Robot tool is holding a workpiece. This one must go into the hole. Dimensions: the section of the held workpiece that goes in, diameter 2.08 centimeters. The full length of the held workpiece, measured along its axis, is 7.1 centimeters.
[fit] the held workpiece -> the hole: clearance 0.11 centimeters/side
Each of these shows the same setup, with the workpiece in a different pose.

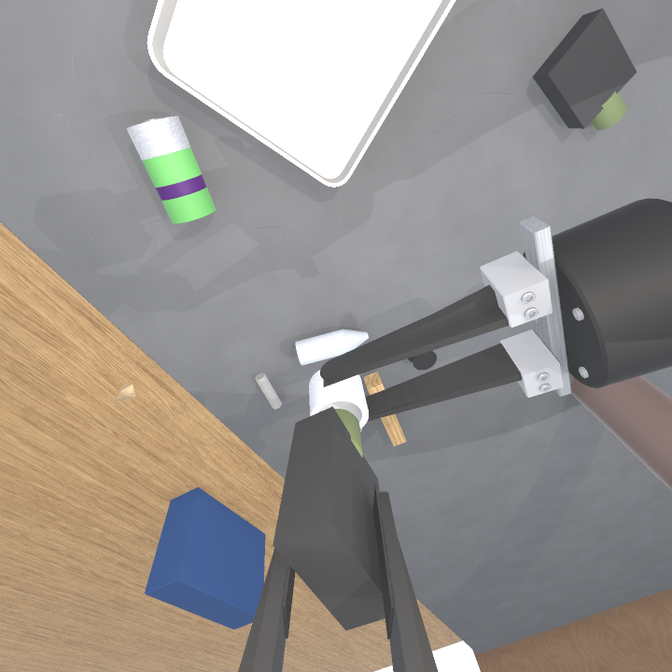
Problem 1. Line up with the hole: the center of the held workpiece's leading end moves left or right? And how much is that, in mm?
right, 1.3 mm

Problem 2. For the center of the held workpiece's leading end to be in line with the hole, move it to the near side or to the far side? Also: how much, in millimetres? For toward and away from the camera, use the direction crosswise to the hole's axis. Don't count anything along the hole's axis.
far side, 3.9 mm

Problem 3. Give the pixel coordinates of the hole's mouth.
(339, 417)

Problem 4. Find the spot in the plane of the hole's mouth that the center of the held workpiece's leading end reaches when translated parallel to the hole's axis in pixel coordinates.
(336, 412)

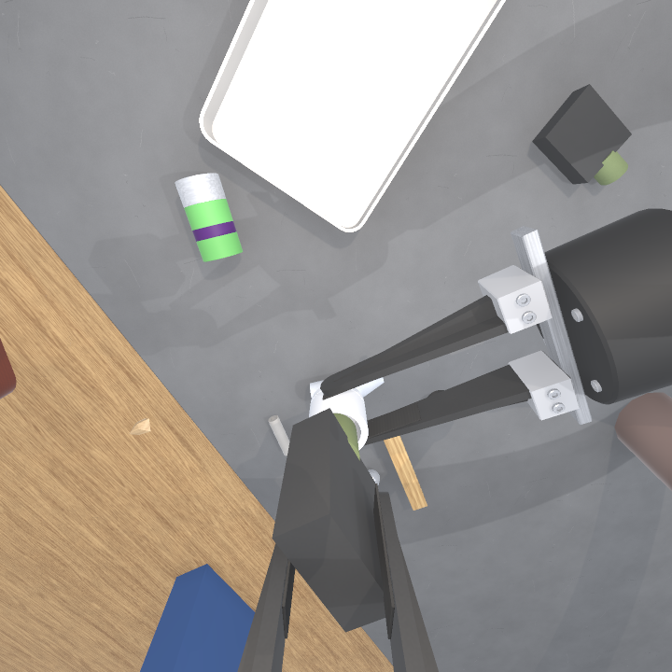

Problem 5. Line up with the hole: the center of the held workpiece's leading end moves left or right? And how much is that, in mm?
right, 1.3 mm

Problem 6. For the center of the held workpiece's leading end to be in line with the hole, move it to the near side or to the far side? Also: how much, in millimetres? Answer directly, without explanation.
far side, 2.2 mm

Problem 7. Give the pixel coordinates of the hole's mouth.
(337, 433)

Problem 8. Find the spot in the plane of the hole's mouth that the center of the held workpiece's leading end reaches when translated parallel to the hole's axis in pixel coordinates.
(334, 429)

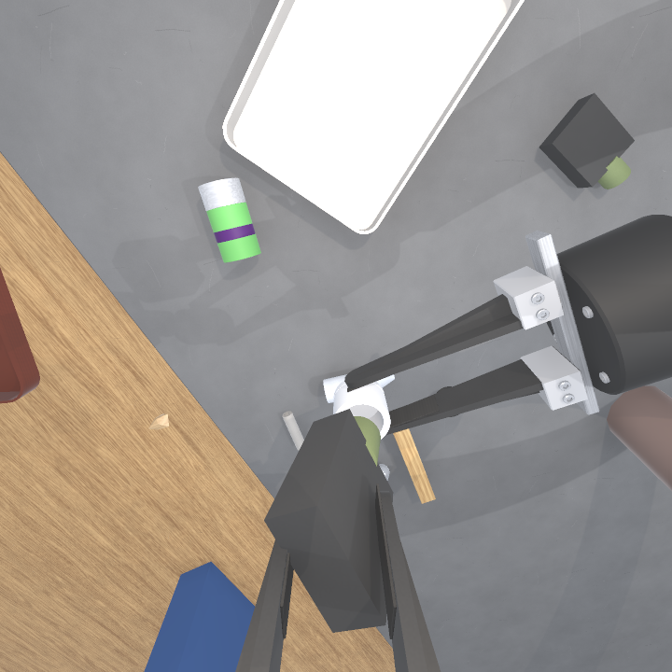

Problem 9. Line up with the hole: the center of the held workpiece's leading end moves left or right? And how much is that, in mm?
right, 1.9 mm

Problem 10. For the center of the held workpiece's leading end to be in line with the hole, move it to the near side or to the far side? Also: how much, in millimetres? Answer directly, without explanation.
far side, 3.8 mm

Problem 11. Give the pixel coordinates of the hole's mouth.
(361, 422)

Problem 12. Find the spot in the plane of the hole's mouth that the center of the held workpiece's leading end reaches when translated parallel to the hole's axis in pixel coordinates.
(357, 417)

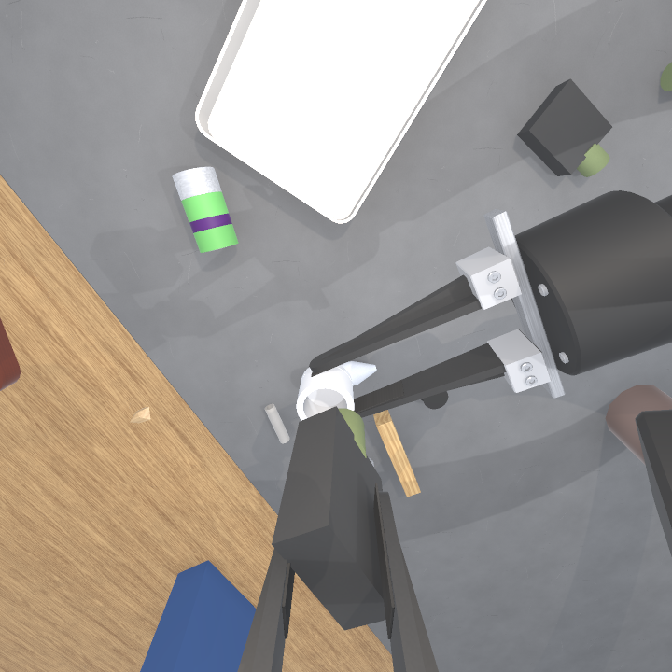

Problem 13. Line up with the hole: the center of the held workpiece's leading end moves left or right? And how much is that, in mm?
left, 8.7 mm

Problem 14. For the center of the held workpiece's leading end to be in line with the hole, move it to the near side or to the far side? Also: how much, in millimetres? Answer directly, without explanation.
near side, 0.3 mm

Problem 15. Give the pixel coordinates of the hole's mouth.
(325, 407)

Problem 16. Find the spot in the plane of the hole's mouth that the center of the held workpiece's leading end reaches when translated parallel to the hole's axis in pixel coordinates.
(342, 408)

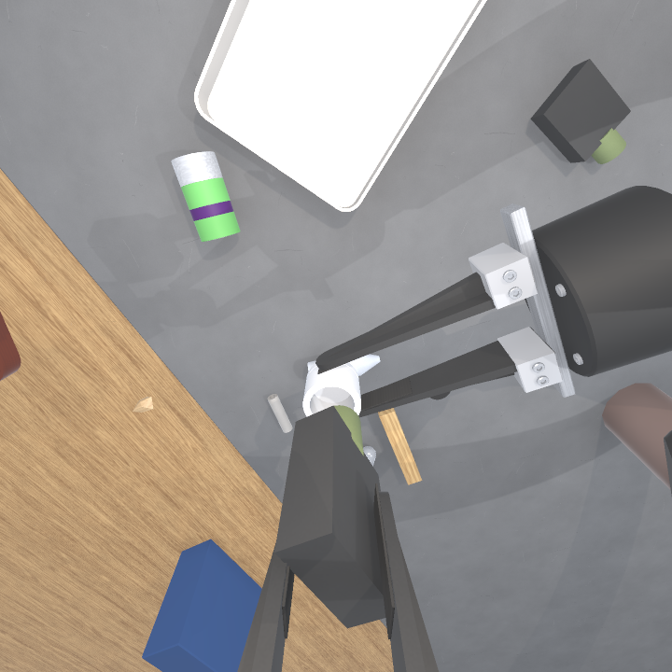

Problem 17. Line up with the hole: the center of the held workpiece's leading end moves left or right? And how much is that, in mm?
left, 3.2 mm

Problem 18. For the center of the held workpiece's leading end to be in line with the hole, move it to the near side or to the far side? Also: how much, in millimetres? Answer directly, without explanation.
near side, 0.1 mm

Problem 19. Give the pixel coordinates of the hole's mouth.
(332, 405)

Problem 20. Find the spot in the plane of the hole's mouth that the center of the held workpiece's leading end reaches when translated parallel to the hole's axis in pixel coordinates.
(338, 405)

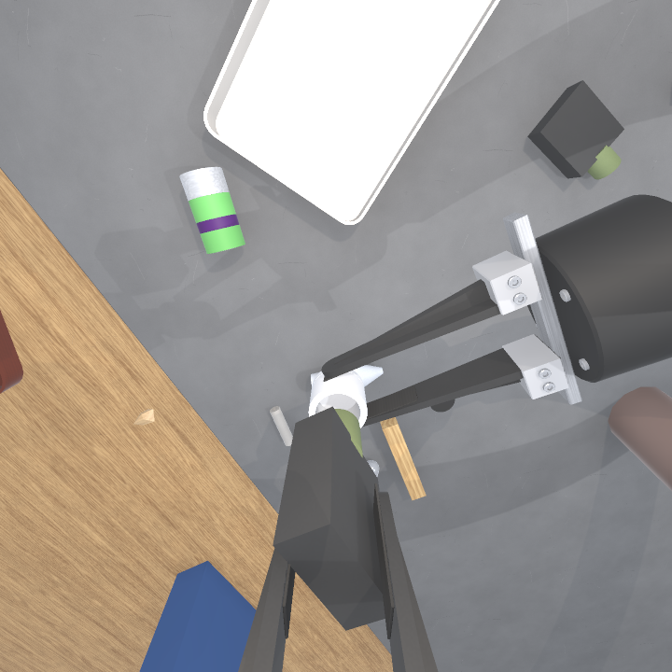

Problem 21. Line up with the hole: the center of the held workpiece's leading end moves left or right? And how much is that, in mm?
0.0 mm

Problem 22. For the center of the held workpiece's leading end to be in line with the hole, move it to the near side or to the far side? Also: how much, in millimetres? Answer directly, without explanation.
0.0 mm

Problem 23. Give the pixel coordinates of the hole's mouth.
(338, 413)

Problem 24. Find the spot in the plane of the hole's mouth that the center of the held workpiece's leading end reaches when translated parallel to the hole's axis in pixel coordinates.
(338, 413)

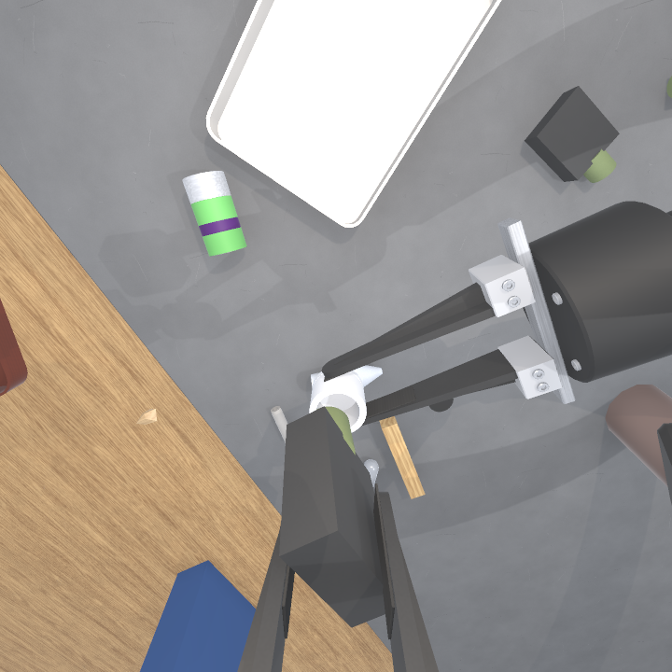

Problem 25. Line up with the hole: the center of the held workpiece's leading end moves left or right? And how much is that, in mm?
right, 5.2 mm

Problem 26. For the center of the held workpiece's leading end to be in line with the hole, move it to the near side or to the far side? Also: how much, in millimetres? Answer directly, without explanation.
far side, 4.0 mm

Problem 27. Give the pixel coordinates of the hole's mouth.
(337, 412)

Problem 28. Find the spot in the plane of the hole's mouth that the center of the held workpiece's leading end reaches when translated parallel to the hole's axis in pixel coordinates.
(328, 405)

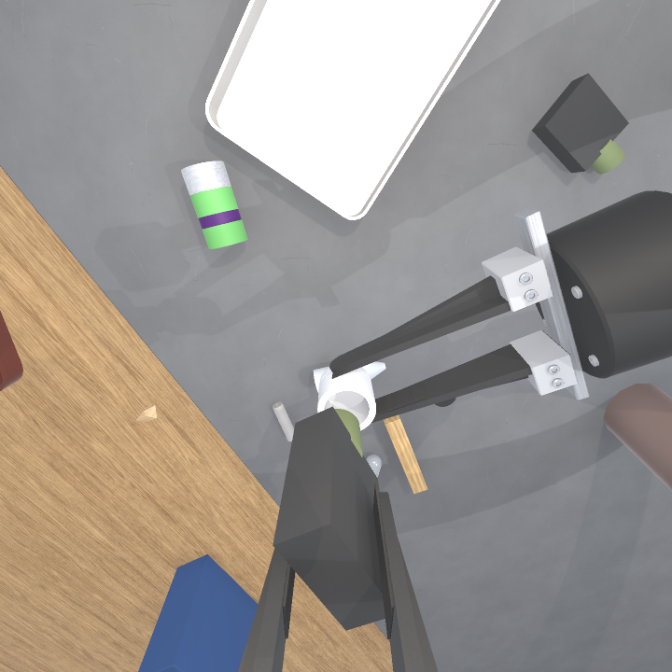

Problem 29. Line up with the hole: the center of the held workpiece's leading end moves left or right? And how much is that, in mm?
right, 4.7 mm

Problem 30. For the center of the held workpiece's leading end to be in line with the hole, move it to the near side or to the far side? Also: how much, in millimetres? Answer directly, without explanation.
near side, 1.0 mm

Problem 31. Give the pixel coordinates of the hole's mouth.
(346, 409)

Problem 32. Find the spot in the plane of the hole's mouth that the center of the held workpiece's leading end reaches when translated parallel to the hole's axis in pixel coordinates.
(337, 412)
